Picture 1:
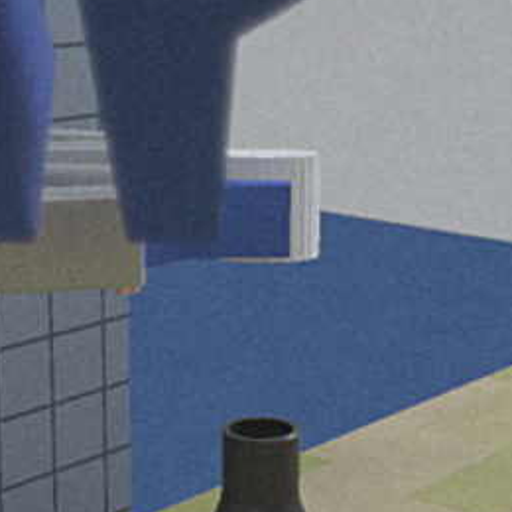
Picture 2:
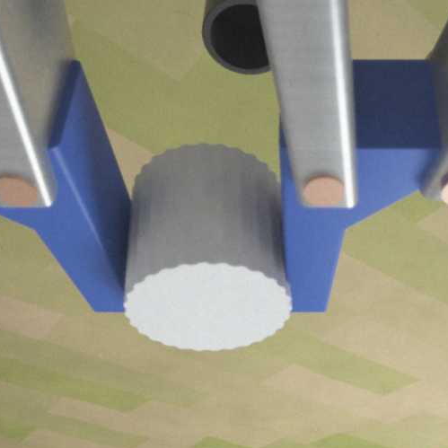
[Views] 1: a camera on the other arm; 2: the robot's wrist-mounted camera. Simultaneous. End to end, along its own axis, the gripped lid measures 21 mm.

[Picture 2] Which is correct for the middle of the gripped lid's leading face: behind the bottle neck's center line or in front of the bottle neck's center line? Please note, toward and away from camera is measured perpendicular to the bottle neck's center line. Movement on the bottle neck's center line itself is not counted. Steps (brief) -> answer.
Picture 2: leading end at (208, 197), bottle neck at (247, 38)
Picture 1: leading end at (262, 254), bottle neck at (260, 428)
Let g be the gap along the axis, d the offset away from picture 2's camera, and s the offset to the right in picture 2
s ≈ -4.1 mm
In picture 2 it looks 23.9 mm out along the axis: 0.59 g + 0.81 d + 0.02 s = 23.9
In picture 1 it looks 36.0 mm out along the axis: 0.95 g - 0.06 d + 0.32 s = 36.0
Solving: g = 39.3 mm, d = 1.0 mm
Answer: Behind
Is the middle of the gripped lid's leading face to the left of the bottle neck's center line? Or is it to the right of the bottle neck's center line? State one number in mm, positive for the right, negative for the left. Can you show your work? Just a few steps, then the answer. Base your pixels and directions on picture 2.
Leading end at (208, 197), bottle neck at (247, 38)
Gap along the axis ≈ 39.4 mm
Pushed straight on, it lands at (225, 38)
Its miss has a component of 22.2 px to the left
Scale that way ≈ 5.35 px/mm
Offset = 22.2 / 5.35 = 4.1 mm
Answer: -4.1
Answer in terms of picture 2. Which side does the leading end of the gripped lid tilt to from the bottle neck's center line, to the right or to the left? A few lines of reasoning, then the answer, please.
Leading end at (208, 197)
20 mm back along its center line: (209, 304)
If it were straight, that would be at (197, 304)
The difference has a component of 11.8 px to the right
At about 7.09 px/mm, that's 11.8 / 7.09 = 1.7 mm
Its back end leans asin(1.7 / 20) = 5° that way, so its leading end points to the left
Answer: Left
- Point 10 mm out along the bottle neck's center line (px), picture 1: (261, 384)
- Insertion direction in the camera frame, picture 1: [-0.01, 0.97, 0.23]
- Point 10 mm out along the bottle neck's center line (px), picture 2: (244, 73)
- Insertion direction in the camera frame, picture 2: [0.00, -0.86, 0.51]
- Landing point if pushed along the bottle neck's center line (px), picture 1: (260, 434)
